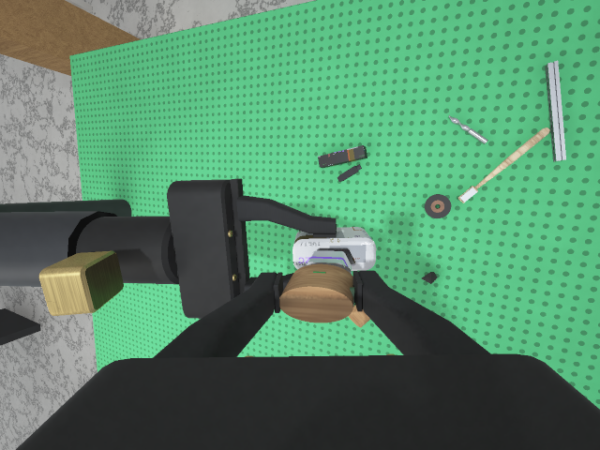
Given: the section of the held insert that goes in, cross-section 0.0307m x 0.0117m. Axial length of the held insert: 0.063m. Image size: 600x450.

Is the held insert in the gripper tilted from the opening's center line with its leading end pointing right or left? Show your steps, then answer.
Leading end at (329, 258)
50 mm back along its center line: (318, 291)
If it were straight, that would be at (333, 290)
The difference has a component of 15.0 px left
At about 1.97 px/mm, that's 15.0 / 1.97 = 7.6 mm
Its back end leans asin(7.6 / 50) = 9° that way, so its leading end points right
Answer: Right
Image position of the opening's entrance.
(333, 256)
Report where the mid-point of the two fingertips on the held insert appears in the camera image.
(317, 283)
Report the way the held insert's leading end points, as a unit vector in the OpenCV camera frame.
[0.17, -0.23, 0.96]
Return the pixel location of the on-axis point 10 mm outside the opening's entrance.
(334, 261)
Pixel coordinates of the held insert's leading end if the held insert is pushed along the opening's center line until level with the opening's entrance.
(328, 254)
